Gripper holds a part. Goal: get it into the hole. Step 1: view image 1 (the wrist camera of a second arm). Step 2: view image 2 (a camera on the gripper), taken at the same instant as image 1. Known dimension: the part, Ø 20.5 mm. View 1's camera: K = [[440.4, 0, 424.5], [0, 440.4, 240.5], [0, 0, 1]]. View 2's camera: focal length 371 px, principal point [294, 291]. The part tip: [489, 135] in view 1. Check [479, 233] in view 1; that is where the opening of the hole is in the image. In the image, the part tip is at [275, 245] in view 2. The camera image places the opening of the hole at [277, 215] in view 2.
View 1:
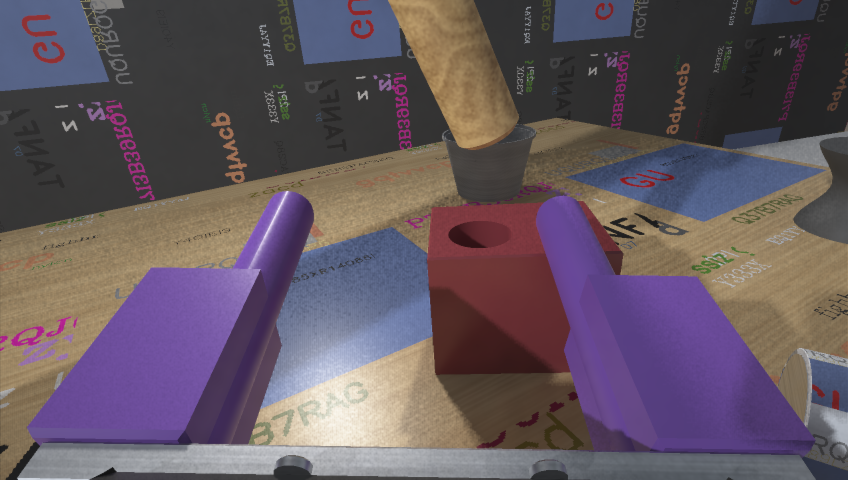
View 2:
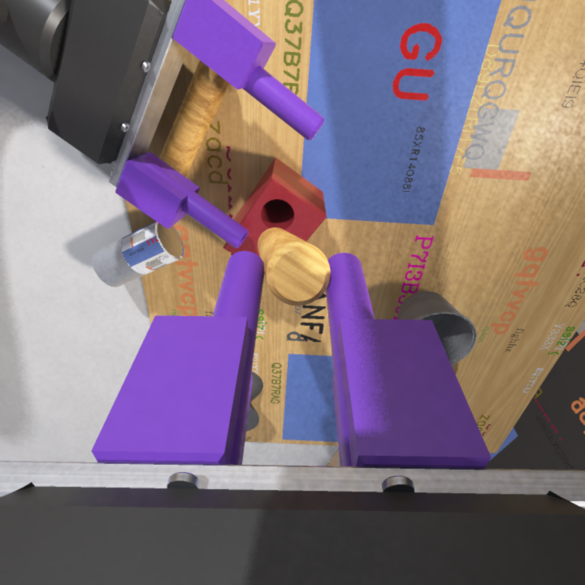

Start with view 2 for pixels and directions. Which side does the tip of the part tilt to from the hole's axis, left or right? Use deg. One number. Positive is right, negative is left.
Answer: -5
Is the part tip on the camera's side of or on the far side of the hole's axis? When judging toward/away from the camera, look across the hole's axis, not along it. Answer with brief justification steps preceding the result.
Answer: View 2: tip at [275, 245], hole at [277, 215]
View 1: tip at [489, 135], hole at [479, 233]
Let g be the gap along the axis, d the offset away from view 2's camera, and s the offset to the right in view 2
s ≈ 0.6 mm
In view 2 it looks 17.1 mm out along the axis: 0.4 g + 0.92 d = 17.1
In view 1 it looks 30.8 mm out along the axis: 0.9 g + 0.23 d + 0.37 s = 30.8
Solving: g = 32.9 mm, d = 4.3 mm
Answer: far side
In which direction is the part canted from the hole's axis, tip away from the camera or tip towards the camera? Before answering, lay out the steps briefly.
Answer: Tip at [275, 245]
50 mm back along its center line: [283, 255]
If it were straight, that would be at [269, 295]
The difference has a component of 36.3 px towards the camera
At about 1.84 px/mm, that's 36.3 / 1.84 = 19.7 mm
Its back end leans asin(19.7 / 50) = 23° that way, so its tip points away from the camera
Answer: away
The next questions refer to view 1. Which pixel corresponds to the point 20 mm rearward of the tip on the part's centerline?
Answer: [463, 75]
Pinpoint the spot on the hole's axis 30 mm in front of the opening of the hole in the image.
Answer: [478, 146]
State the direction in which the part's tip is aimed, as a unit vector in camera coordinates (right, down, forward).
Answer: [0.45, 0.75, 0.48]
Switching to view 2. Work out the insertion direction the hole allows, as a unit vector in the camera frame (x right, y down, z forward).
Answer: [0.01, -0.57, 0.82]
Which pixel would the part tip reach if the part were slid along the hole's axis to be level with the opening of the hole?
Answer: [277, 221]
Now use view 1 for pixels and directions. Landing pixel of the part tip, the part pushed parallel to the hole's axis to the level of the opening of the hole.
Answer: [489, 230]
